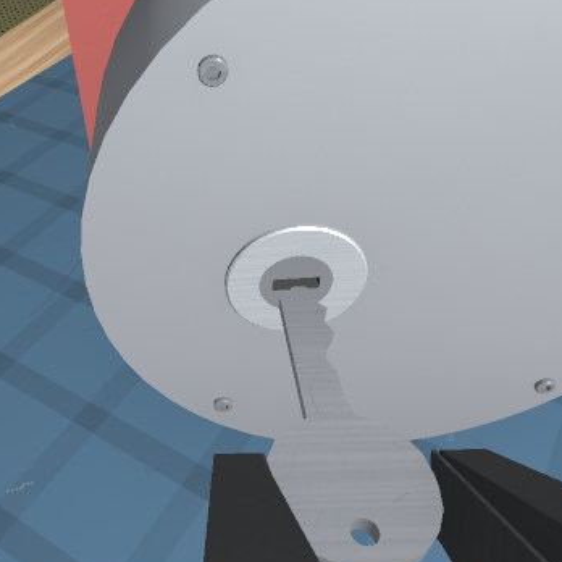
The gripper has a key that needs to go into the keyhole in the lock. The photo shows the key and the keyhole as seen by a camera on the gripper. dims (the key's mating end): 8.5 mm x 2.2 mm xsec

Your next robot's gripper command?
Twist the key 4° counterclockwise, as seen from its back end. Then guide it straight in.
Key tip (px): x=298, y=291
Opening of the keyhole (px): x=295, y=283
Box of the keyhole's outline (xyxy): [272, 276, 320, 290]
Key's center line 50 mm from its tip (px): x=361, y=535
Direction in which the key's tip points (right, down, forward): [-0.03, -0.68, 0.73]
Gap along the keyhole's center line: 2 mm
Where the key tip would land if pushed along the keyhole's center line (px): x=297, y=283
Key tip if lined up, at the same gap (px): x=297, y=291
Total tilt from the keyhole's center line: 2°
